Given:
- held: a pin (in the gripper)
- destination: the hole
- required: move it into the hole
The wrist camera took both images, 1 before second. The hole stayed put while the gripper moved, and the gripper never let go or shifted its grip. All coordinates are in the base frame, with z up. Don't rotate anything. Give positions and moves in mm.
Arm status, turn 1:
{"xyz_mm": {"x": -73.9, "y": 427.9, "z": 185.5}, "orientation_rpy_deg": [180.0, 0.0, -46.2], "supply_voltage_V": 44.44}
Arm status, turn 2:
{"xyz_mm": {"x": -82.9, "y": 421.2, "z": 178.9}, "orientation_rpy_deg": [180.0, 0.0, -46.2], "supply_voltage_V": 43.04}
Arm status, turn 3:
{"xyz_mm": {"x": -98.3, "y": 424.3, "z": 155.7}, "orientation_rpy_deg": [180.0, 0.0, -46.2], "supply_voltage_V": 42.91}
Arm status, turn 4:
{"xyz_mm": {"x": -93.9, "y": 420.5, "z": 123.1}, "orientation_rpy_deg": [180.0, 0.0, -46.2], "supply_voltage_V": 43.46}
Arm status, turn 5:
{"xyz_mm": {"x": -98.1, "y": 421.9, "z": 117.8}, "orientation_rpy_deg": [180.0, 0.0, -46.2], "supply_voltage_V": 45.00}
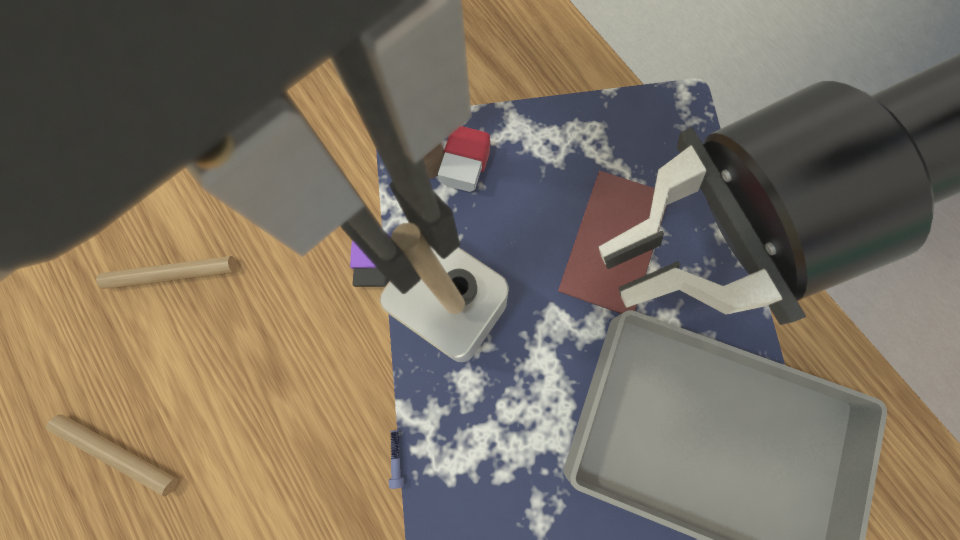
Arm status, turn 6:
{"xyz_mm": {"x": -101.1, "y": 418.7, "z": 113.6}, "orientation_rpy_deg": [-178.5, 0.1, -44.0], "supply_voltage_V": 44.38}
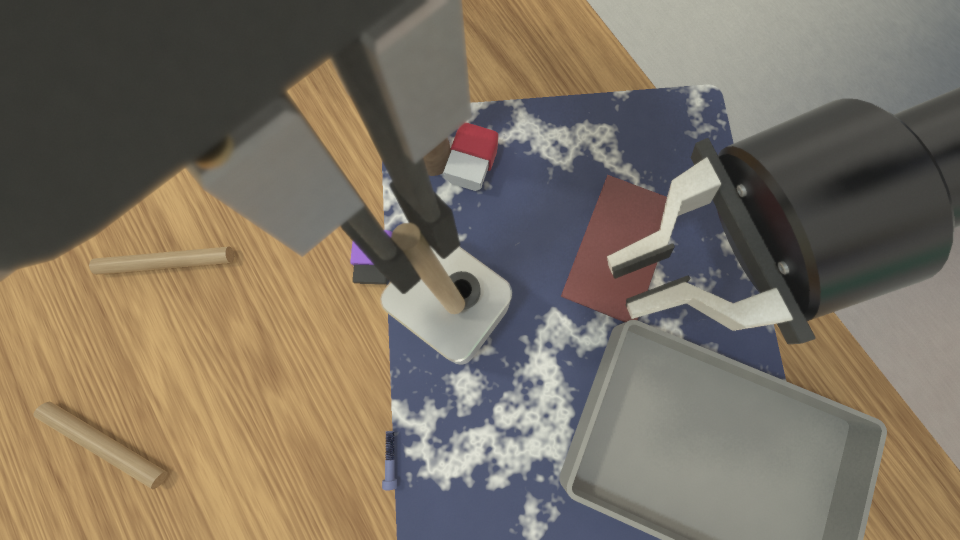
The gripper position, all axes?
{"x": -101.1, "y": 418.7, "z": 113.6}
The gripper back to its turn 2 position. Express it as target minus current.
{"x": 18.2, "y": 2.5, "z": 65.3}
